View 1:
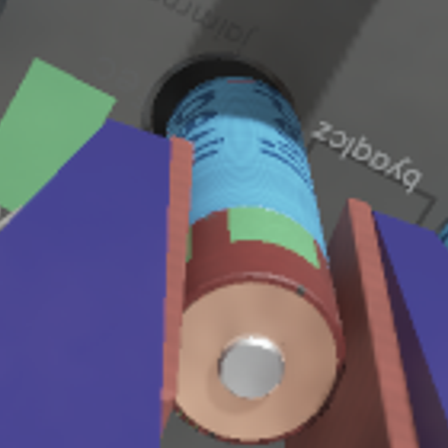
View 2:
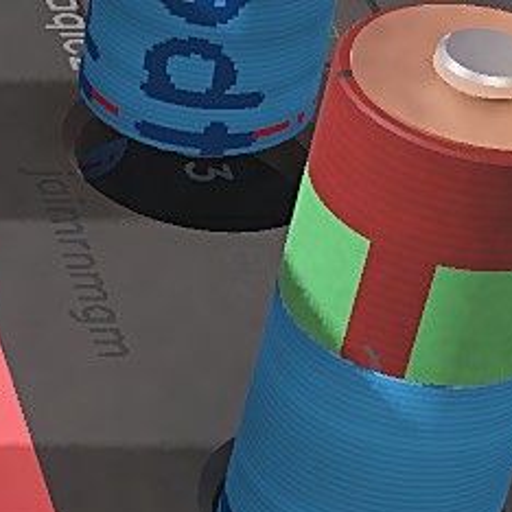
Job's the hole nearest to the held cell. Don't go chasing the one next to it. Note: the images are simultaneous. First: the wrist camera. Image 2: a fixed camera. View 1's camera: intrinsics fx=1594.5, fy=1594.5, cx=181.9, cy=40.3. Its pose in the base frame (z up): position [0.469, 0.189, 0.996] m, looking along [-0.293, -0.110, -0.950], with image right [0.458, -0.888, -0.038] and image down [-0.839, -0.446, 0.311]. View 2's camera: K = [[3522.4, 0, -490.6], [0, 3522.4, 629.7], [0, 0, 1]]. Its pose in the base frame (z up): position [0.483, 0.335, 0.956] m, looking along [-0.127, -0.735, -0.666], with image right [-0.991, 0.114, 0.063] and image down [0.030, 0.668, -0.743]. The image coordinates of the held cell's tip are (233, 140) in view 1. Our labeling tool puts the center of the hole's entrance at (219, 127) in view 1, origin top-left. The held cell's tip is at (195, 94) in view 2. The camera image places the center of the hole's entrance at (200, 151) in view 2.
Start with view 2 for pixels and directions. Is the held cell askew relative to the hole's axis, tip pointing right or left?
Right

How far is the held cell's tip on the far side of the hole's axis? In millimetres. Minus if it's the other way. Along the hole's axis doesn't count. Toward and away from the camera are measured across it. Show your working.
View 2: tip at (195, 94), hole at (200, 151)
View 1: tip at (233, 140), hole at (219, 127)
Let g be the gap along the axis, d the offset away from view 2's camera, and s the offset to the right in view 2
s ≈ -1.0 mm
In view 2 it looks 3.3 mm out along the axis: 0.84 g + 0.54 d = 3.3
In view 1 it looks 1.6 mm across the axis (right is positive): 0.68 d - 0.73 s = 1.6
Solving: g = 3.1 mm, d = 1.3 mm
=> 1.3

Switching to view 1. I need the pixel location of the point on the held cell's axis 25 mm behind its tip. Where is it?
(240, 233)

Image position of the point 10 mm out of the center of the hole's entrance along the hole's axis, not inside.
(217, 163)

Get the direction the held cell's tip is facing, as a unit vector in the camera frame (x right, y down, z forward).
[0.01, -0.27, 0.96]

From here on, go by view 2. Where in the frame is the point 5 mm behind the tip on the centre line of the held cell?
(207, 23)

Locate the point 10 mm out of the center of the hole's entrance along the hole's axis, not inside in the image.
(233, 9)

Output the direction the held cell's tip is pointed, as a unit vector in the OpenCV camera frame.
[-0.01, 0.75, 0.66]

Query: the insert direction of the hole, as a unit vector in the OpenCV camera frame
[-0.06, 0.74, 0.67]

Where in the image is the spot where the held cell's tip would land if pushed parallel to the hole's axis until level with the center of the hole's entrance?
(186, 137)

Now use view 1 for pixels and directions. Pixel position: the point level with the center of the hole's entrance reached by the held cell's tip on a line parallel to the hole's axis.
(234, 129)

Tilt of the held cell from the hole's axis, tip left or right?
Left
